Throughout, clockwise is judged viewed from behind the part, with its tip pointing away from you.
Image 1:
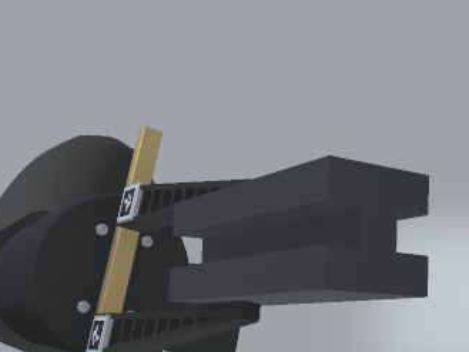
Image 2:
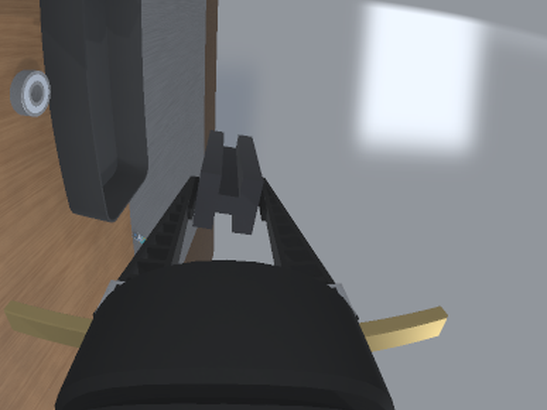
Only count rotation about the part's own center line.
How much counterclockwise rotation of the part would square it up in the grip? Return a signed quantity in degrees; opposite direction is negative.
9

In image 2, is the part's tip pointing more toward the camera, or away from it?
Away

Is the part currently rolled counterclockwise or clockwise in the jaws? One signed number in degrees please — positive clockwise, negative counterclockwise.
9
